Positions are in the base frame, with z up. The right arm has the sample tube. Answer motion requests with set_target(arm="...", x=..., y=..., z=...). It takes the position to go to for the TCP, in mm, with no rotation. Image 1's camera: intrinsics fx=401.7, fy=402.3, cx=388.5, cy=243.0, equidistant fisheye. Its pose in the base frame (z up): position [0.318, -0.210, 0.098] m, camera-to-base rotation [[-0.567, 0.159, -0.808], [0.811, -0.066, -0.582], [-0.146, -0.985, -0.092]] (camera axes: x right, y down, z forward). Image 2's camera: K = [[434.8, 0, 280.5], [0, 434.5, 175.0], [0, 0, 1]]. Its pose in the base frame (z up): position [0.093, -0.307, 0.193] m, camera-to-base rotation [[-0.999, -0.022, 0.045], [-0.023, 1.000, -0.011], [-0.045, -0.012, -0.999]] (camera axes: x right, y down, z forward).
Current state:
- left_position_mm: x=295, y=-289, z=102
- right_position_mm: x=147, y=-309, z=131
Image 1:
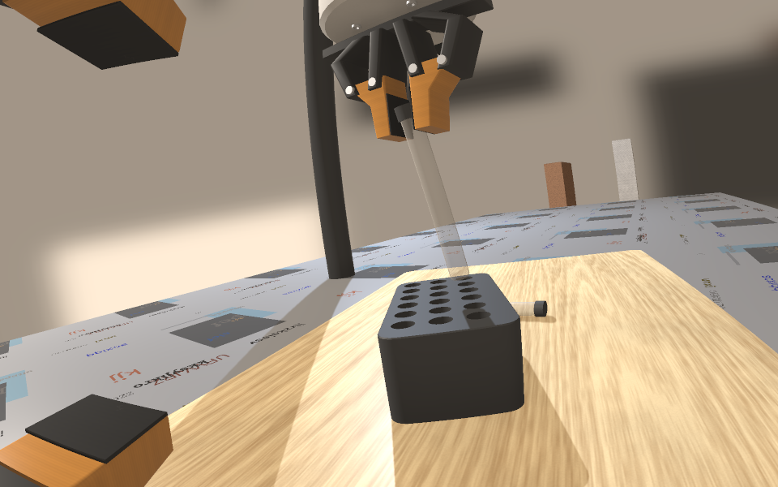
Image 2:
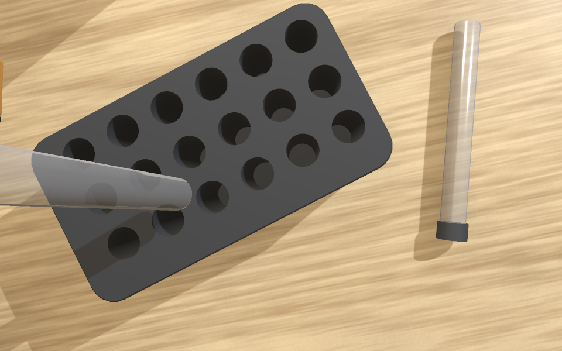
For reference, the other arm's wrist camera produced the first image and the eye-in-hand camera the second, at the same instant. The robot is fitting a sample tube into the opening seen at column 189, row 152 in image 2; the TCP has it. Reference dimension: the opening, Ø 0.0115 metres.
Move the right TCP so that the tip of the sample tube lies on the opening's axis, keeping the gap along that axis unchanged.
set_target(arm="right", x=147, y=-323, z=131)
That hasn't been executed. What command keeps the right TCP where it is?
set_target(arm="right", x=147, y=-309, z=131)
